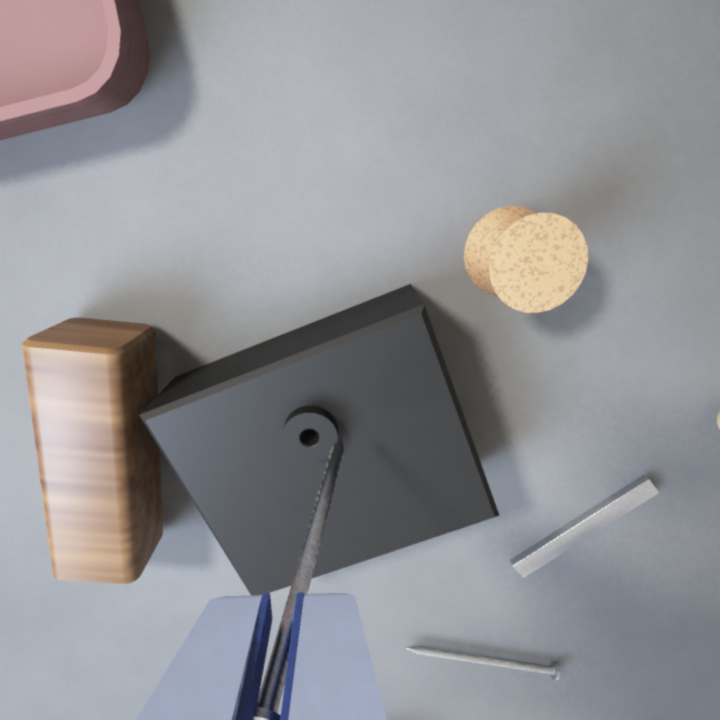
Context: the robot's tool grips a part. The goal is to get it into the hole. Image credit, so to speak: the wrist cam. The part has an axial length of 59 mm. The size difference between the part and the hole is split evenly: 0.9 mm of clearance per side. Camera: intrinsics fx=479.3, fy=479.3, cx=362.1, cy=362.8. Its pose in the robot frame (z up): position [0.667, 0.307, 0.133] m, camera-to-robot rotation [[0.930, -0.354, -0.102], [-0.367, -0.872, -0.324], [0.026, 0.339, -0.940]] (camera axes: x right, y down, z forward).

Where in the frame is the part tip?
(340, 438)
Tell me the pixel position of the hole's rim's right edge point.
(319, 438)
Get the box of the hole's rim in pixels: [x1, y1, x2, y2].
[300, 429, 319, 446]
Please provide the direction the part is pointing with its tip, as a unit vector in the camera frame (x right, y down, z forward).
[0.12, -0.43, 0.90]
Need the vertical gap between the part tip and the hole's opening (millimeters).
6.0 mm
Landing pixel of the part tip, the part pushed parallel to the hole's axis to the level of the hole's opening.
(341, 426)
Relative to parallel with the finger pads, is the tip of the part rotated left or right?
right
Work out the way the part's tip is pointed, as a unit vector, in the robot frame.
[0.17, 0.04, -0.99]
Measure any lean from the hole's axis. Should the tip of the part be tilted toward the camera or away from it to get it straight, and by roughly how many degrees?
Away from the camera, 6°
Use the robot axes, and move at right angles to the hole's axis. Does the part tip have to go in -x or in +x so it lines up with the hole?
-x
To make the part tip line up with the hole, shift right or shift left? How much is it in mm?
left, 7.2 mm
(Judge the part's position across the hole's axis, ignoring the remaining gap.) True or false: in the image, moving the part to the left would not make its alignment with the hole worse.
True
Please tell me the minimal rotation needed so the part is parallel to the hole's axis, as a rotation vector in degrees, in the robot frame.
[-2, 10, 0]
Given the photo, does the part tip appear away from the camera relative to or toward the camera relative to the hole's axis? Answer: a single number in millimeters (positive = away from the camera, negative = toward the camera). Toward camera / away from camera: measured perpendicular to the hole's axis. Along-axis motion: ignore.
-3.9
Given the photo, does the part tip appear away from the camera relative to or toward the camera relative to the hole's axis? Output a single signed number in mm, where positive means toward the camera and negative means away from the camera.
3.9
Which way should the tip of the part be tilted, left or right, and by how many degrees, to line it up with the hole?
Left, 7 degrees
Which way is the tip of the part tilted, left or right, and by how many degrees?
Right, 7 degrees
